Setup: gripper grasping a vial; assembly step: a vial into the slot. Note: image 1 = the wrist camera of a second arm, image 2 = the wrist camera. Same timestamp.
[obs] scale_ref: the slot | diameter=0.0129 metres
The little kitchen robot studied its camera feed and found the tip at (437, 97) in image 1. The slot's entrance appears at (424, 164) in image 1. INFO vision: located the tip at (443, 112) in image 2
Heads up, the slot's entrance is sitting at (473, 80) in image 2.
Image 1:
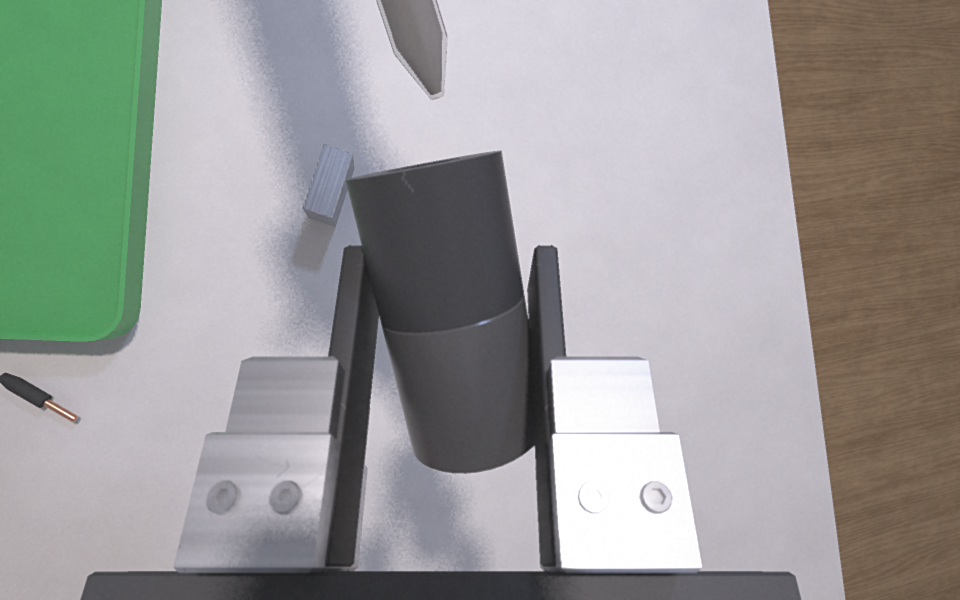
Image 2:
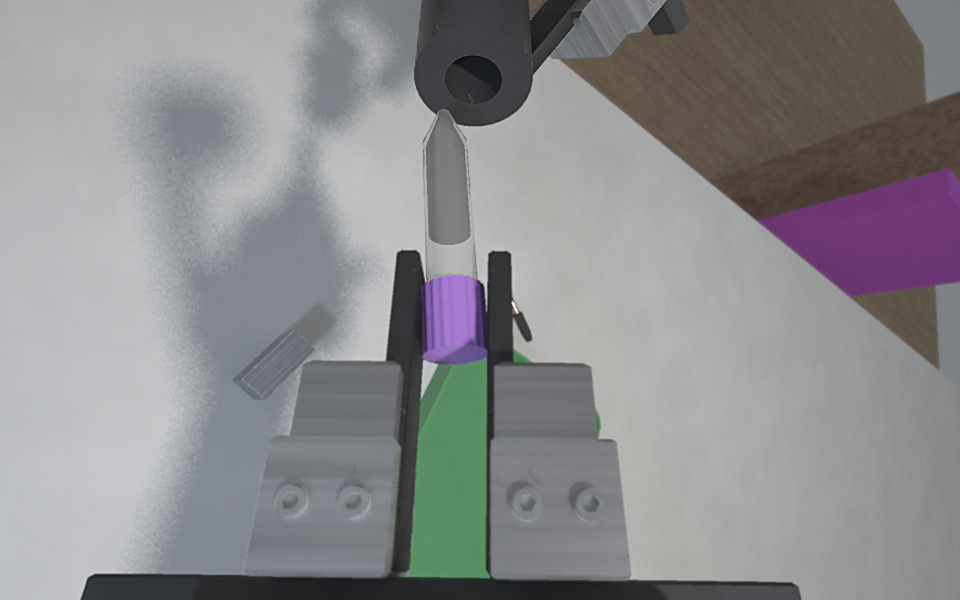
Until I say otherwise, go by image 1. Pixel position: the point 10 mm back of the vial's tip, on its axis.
(418, 37)
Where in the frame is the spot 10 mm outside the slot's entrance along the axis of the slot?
(411, 103)
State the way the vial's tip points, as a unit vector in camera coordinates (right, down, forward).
[0.30, 0.91, 0.28]
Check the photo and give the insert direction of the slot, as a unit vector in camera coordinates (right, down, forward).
[0.17, 0.94, 0.29]
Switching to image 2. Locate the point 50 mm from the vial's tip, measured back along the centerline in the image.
(454, 330)
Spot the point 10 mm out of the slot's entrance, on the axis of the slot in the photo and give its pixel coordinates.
(472, 111)
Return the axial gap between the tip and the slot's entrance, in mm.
10 mm
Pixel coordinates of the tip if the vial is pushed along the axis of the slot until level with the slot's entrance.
(445, 80)
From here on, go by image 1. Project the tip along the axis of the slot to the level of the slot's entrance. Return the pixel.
(449, 159)
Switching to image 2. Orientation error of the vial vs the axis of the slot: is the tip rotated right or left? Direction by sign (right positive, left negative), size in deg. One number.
-5
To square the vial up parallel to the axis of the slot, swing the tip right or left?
right
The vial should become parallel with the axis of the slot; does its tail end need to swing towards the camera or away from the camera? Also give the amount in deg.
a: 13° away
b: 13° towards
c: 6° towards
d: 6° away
c
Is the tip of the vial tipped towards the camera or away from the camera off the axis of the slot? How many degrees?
towards, 6°
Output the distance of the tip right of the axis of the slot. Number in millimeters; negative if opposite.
-6
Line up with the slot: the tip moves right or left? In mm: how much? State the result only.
right, 6 mm
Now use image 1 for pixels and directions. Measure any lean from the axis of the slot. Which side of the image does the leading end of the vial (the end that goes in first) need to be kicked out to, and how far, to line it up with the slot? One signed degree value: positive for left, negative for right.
7°
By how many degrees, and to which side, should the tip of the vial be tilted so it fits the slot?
7° to the left
